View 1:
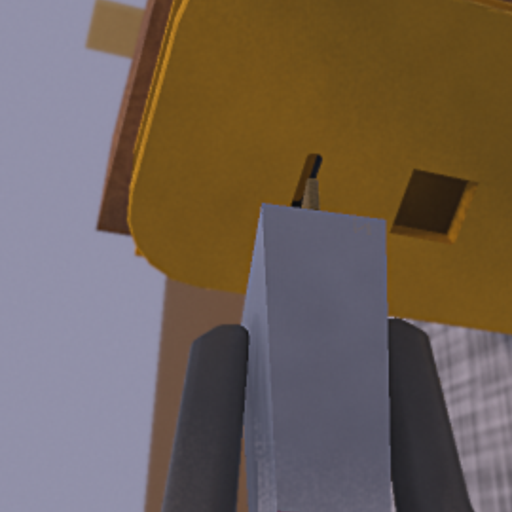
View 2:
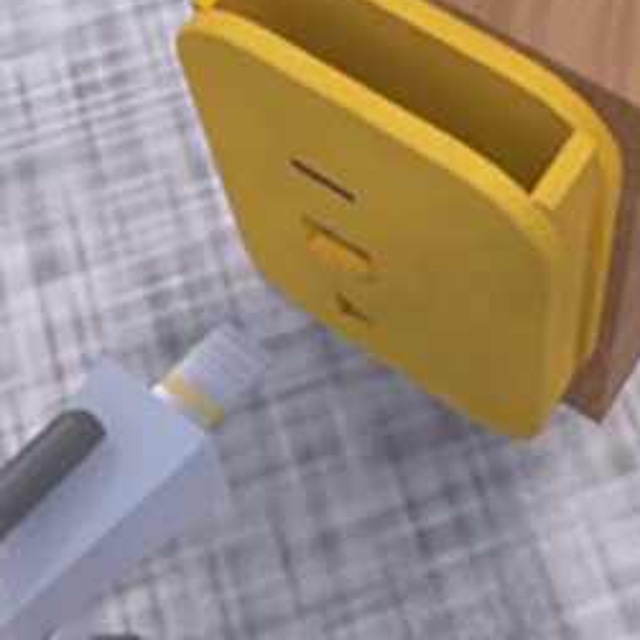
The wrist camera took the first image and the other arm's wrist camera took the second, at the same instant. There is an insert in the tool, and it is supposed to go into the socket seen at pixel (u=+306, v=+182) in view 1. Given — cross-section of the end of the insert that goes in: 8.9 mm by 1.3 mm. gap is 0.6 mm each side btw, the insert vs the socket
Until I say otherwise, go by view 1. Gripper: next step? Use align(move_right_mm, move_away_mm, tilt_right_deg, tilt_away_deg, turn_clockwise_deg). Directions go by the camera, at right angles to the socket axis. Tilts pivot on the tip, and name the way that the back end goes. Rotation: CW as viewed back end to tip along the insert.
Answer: align(1.2, 10.4, 10, 0, 8)

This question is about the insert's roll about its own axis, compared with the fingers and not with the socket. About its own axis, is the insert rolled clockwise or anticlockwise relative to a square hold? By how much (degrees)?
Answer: Clockwise, 11 degrees

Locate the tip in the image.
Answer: x=306, y=208

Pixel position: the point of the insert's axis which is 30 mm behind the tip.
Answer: x=314, y=418

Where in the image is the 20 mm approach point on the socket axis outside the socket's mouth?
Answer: x=334, y=255

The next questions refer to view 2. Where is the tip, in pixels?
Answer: x=250, y=341

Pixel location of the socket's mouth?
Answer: x=322, y=180

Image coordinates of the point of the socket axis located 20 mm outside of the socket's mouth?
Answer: x=226, y=304

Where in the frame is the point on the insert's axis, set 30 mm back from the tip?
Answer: x=54, y=536

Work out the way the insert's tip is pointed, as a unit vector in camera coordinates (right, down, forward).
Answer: [0.62, -0.59, 0.51]

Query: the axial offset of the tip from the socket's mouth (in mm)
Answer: 24 mm

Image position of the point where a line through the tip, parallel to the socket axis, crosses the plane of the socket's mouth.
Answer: x=367, y=186

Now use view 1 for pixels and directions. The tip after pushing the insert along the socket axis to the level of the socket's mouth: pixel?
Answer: x=277, y=128
